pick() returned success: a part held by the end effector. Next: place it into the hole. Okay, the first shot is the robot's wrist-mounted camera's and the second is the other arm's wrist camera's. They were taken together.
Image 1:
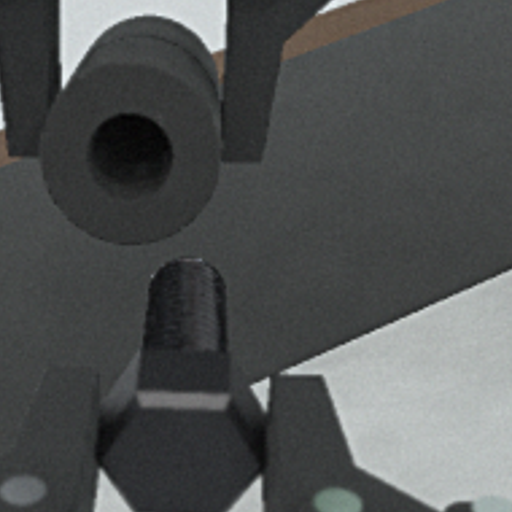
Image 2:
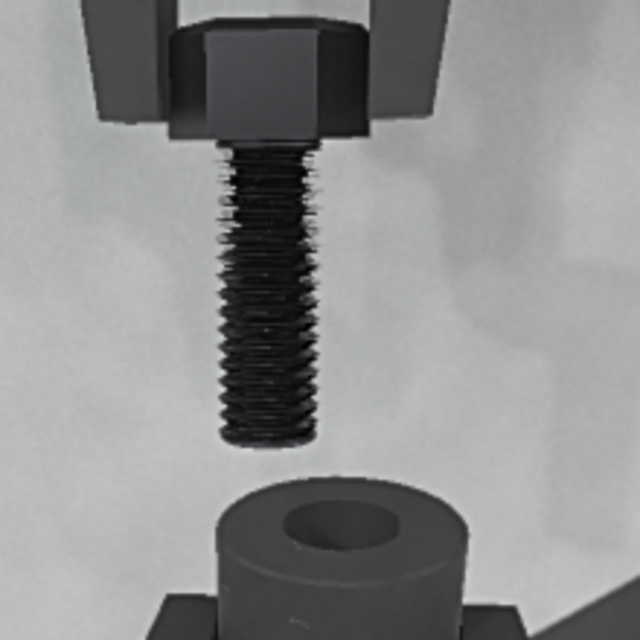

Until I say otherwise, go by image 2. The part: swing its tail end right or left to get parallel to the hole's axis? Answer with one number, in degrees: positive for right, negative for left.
0.1

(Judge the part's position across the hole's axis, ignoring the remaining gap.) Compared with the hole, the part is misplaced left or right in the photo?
Left

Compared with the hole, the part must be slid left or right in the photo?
Right

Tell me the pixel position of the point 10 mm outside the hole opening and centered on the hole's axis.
(344, 432)

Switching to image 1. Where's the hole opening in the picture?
(129, 157)

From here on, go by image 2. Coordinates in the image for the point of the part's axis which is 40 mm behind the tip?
(268, 53)

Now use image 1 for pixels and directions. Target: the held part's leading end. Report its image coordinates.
(187, 290)

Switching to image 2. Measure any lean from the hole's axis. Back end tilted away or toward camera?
away

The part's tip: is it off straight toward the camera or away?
Toward, by 8.1°.

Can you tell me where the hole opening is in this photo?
(341, 524)

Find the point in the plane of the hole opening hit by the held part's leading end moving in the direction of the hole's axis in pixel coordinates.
(268, 453)

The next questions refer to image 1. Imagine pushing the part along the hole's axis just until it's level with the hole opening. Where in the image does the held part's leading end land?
(187, 286)

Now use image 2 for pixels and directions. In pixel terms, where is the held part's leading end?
(268, 438)

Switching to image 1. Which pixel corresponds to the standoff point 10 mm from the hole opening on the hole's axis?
(124, 175)

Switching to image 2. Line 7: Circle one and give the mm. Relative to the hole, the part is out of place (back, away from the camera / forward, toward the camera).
Back, away from the camera, 19.7 mm

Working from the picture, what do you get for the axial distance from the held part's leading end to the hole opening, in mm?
1.9 mm

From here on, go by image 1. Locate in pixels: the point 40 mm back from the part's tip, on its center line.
(180, 451)

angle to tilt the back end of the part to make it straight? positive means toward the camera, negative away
+8.0°

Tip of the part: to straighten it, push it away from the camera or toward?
Away
